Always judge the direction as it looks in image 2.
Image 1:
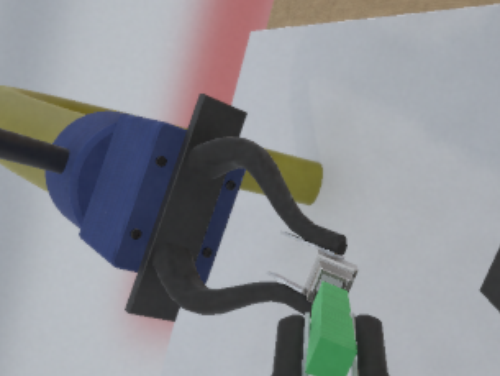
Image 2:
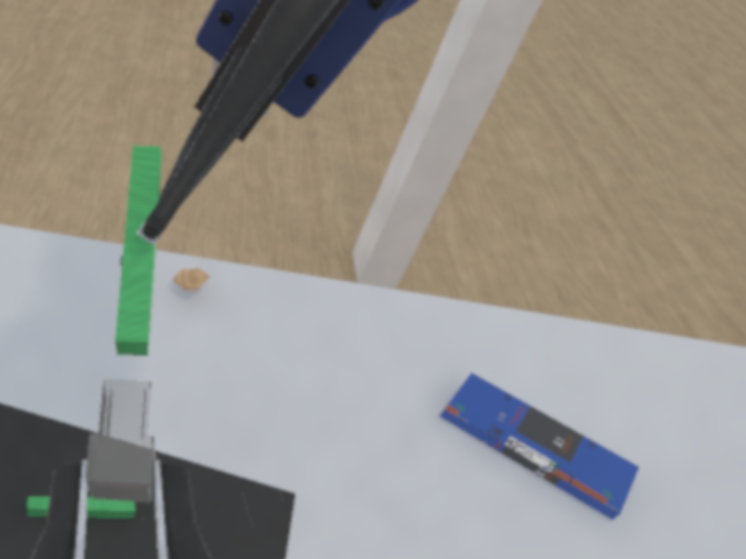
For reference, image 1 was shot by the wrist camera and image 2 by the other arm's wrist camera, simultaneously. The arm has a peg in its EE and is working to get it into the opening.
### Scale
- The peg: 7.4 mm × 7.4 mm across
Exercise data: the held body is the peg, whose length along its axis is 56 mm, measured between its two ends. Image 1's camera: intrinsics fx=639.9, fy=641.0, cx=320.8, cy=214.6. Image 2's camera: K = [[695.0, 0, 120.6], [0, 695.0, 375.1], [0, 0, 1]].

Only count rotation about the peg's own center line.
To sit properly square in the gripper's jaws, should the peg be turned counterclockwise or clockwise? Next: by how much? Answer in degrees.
clockwise, 23°
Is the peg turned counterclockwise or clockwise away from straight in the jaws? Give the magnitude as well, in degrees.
counterclockwise, 23°
